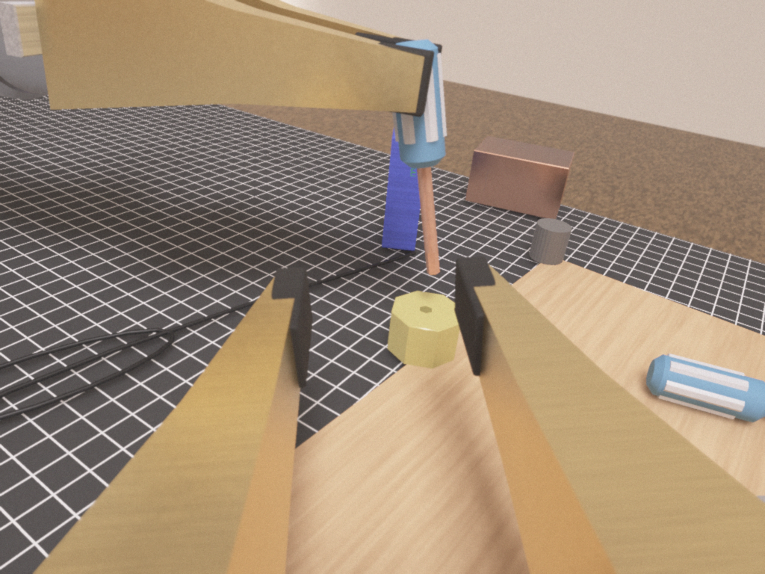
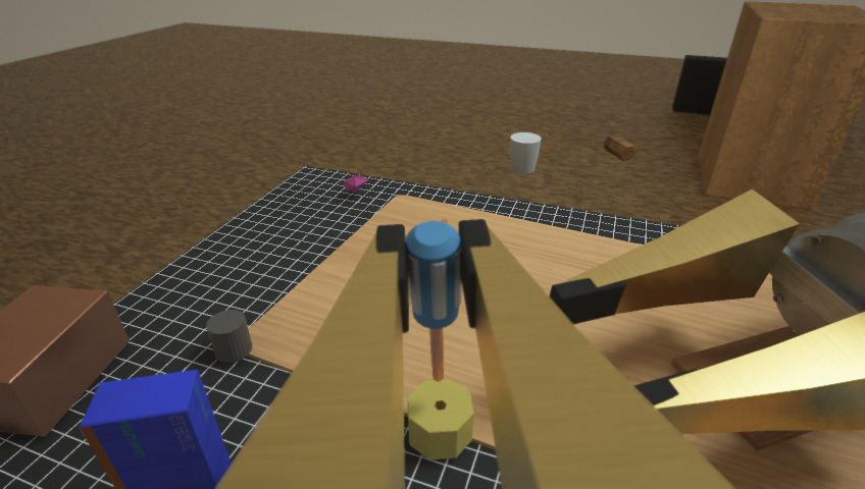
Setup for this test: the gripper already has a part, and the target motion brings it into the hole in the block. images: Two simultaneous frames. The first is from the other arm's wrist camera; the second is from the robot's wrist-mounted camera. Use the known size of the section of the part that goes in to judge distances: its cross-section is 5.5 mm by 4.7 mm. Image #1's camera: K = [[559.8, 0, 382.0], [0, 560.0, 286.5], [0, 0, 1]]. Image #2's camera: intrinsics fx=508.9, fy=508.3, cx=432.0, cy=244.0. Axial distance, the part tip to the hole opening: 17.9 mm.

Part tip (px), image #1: x=433, y=272
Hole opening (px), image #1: x=425, y=309
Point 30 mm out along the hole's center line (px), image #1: x=435, y=247
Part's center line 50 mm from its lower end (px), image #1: x=422, y=153
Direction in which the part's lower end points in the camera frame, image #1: [0.12, 0.89, 0.44]
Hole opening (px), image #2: x=440, y=405
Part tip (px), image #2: x=438, y=376
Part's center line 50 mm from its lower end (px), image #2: x=435, y=308
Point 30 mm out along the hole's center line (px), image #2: x=440, y=358
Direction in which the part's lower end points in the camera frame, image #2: [0.03, 0.70, 0.72]
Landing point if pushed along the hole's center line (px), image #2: x=438, y=403
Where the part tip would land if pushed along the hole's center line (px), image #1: x=427, y=308
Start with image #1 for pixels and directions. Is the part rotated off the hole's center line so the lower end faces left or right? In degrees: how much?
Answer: Right, 12.6°
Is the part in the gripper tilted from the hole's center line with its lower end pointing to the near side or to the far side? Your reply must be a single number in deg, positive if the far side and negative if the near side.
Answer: -2.7
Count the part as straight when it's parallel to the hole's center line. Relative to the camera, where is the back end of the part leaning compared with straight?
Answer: Away from the camera
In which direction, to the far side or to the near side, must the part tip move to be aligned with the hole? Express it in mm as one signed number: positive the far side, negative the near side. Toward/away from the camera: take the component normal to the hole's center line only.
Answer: -1.0
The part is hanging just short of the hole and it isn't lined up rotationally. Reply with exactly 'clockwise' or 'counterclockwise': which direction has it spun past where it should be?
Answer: counterclockwise
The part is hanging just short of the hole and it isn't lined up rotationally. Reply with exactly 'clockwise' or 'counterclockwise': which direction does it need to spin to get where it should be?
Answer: clockwise
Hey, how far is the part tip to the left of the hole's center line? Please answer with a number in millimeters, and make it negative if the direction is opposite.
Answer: -0.8
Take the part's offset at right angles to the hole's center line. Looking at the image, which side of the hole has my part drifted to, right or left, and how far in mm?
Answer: Right, 0.8 mm
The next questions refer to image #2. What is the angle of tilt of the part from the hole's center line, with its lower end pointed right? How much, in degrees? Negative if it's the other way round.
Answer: 1.2
